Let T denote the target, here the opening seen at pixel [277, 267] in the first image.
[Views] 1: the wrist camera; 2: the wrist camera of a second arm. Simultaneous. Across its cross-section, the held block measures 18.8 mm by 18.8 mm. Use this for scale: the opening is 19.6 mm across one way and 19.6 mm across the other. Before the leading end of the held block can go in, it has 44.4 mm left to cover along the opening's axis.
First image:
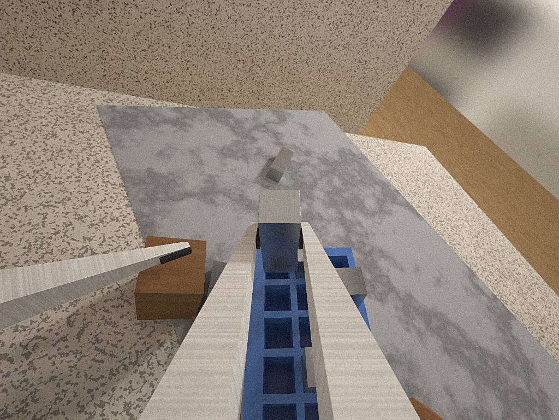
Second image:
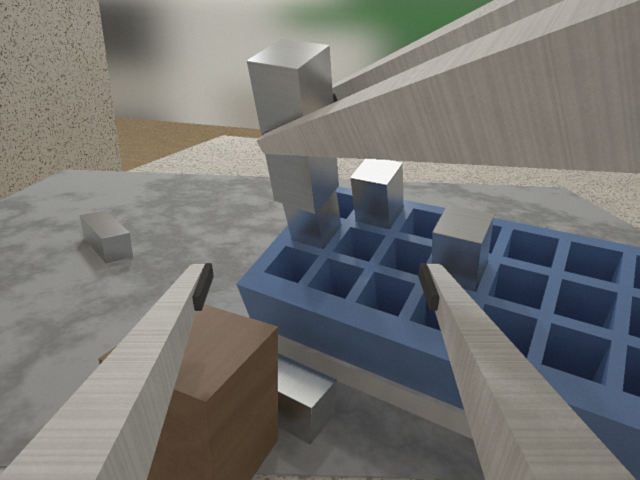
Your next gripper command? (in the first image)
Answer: Swing the held block's back end 4° further from the camera, pivoting on its leading end. Move the held block 2 mm to the left and 17 mm further from the camera. Then slide it straight in.
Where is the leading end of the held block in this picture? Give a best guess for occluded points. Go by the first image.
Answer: (279, 258)
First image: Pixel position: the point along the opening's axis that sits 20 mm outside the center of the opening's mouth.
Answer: (276, 255)
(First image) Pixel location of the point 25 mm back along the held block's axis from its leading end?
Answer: (279, 238)
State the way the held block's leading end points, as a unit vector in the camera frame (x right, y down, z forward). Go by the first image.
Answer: [0.00, 0.59, 0.81]
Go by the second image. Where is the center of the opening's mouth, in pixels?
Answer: (291, 263)
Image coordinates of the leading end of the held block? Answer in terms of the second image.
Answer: (306, 193)
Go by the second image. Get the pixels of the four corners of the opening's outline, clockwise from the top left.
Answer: (285, 245), (319, 255), (298, 283), (263, 272)
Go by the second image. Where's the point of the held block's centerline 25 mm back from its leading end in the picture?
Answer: (299, 138)
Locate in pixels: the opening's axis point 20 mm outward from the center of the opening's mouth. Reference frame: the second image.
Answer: (283, 232)
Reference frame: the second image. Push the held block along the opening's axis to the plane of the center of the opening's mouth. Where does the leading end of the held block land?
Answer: (322, 270)
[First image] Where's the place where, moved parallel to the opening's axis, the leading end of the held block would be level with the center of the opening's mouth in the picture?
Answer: (279, 287)
